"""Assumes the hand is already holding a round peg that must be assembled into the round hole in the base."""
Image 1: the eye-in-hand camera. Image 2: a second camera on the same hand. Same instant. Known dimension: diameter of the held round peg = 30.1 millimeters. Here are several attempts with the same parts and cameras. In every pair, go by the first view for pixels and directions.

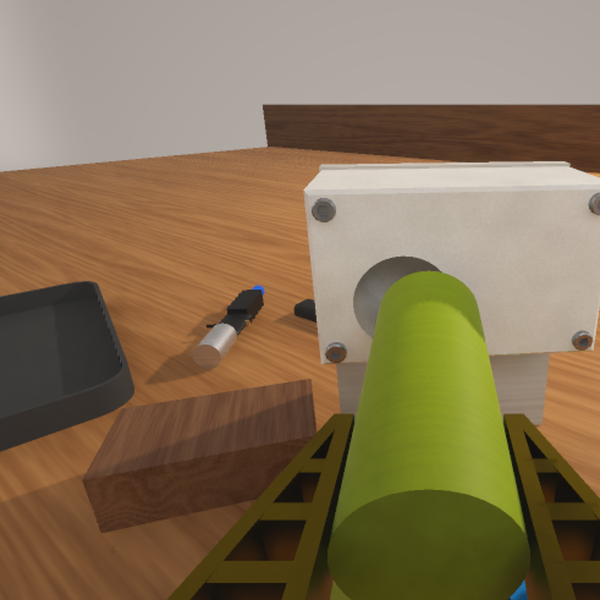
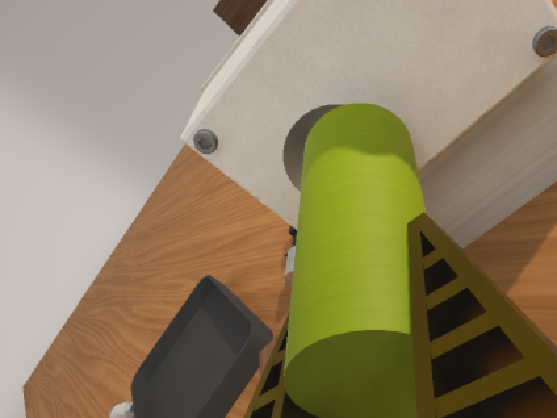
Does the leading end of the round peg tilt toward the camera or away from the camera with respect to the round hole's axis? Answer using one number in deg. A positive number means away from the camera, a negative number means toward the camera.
-2
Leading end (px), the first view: (428, 316)
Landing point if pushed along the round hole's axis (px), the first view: (426, 306)

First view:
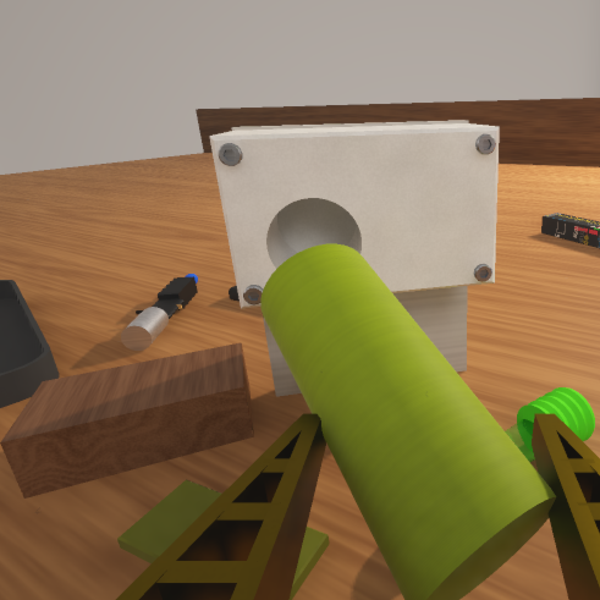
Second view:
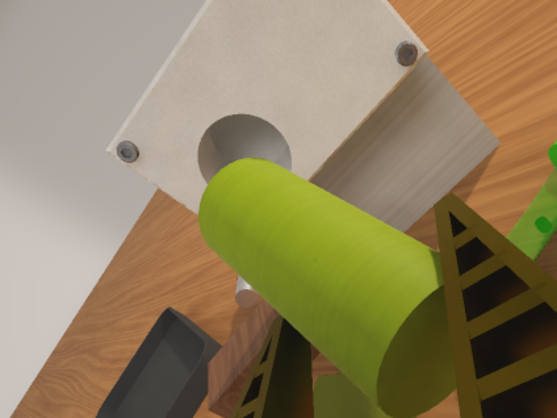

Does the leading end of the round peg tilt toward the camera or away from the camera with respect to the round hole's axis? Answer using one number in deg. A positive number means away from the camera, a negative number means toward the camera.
-18
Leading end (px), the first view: (317, 291)
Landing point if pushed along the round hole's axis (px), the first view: (320, 251)
